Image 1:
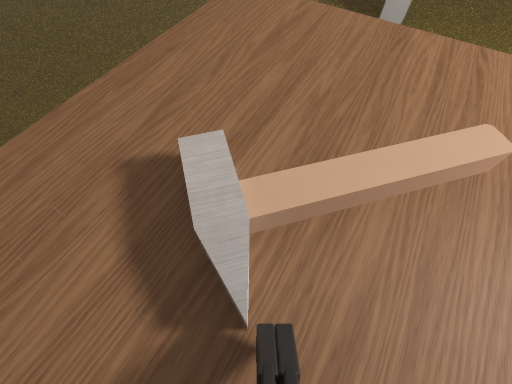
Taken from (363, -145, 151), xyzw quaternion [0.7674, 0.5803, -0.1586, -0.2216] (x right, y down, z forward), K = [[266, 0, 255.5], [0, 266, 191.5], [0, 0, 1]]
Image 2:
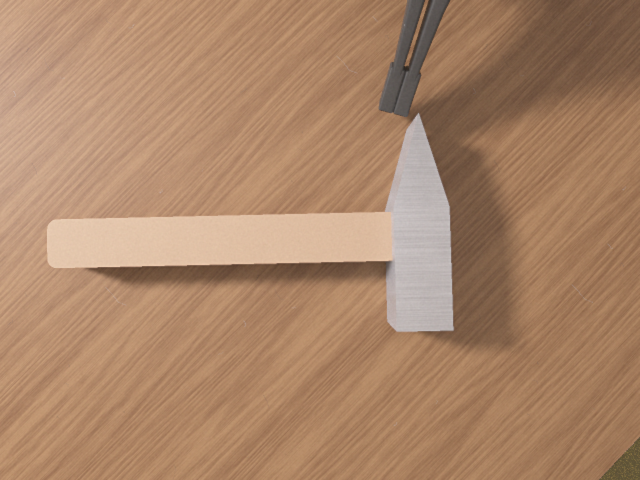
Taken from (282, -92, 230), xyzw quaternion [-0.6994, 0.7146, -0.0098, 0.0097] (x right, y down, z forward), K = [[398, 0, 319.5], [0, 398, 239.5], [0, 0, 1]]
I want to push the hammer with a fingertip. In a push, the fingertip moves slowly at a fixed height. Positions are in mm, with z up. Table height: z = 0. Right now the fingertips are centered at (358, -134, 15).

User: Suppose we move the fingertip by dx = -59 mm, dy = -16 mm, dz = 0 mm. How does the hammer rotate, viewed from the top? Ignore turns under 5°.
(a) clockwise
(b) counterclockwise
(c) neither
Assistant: a

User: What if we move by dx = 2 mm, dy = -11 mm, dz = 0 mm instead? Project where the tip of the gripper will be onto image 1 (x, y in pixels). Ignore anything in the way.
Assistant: (251, 348)

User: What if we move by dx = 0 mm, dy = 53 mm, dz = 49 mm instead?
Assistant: (438, 275)
